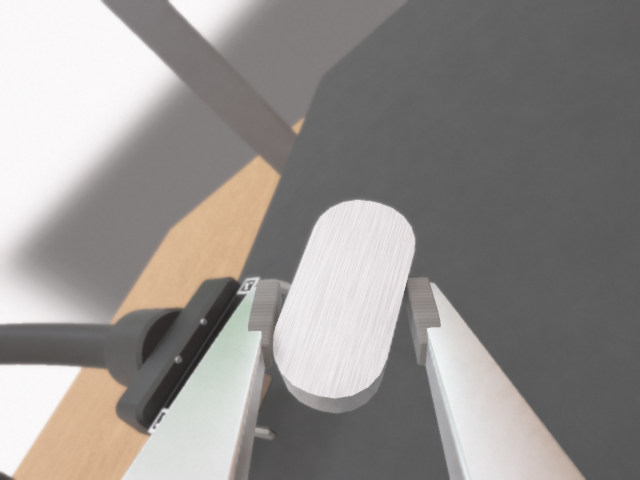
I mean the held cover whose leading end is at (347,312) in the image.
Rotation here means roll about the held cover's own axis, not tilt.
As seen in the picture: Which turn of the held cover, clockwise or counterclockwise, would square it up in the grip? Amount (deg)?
Counterclockwise, 18 degrees
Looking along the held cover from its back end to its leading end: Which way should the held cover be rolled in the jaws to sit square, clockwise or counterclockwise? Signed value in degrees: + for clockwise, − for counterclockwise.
-18
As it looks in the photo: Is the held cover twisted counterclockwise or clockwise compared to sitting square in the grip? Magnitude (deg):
Clockwise, 18 degrees
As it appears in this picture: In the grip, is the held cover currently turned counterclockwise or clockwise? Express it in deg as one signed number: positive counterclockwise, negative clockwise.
-18
